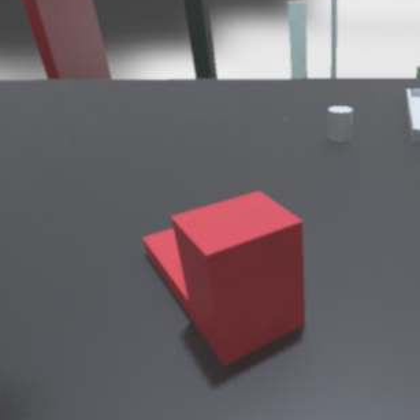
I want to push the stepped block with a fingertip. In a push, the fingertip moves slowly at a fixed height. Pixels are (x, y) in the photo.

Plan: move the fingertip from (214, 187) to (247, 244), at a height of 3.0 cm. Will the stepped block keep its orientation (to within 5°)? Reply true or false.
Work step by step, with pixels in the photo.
In the photo, it goes mostly down.
The center of mass is at (229, 269). Projected to the push's height, it's at (226, 244).
The push's line passes right of the center of mass.
Pushing down, right of the center of mass, turns it clockwise.
Answer: false
